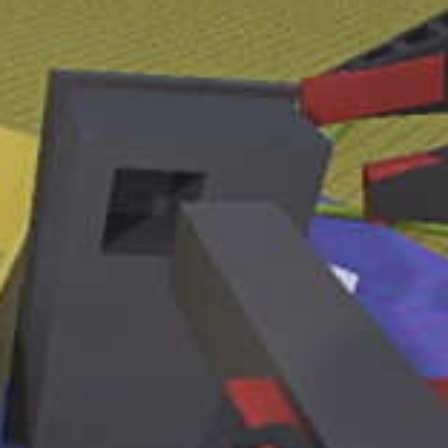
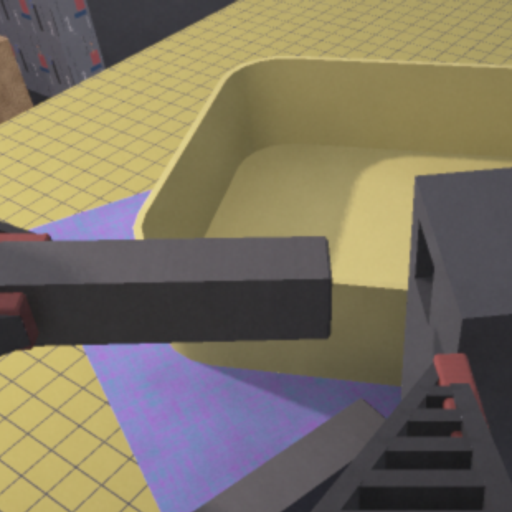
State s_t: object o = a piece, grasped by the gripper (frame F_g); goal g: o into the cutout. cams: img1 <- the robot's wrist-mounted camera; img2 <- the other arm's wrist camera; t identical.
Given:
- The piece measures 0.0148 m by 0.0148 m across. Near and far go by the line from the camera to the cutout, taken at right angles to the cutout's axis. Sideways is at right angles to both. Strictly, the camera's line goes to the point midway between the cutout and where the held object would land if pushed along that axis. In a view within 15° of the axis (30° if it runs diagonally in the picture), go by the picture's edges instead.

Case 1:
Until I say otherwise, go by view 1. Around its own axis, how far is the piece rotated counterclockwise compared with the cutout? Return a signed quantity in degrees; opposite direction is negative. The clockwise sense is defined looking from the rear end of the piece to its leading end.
5
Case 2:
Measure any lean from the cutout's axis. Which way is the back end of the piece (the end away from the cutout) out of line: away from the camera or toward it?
Toward it
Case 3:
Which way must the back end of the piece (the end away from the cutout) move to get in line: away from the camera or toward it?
Away from the camera
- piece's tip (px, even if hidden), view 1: (219, 244)
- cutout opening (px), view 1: (151, 213)
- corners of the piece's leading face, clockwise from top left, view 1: (182, 204), (267, 203), (255, 282), (173, 283)
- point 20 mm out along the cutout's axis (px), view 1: (176, 261)
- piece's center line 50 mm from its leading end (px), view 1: (314, 394)
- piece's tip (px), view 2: (329, 287)
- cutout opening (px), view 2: (423, 273)
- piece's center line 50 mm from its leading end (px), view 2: (78, 292)
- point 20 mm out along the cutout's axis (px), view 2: (331, 281)
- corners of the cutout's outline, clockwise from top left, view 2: (419, 218), (434, 267), (428, 327), (414, 278)
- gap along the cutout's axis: 20.8 mm
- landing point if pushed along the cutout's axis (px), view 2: (430, 277)
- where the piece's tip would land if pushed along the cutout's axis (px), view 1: (189, 195)
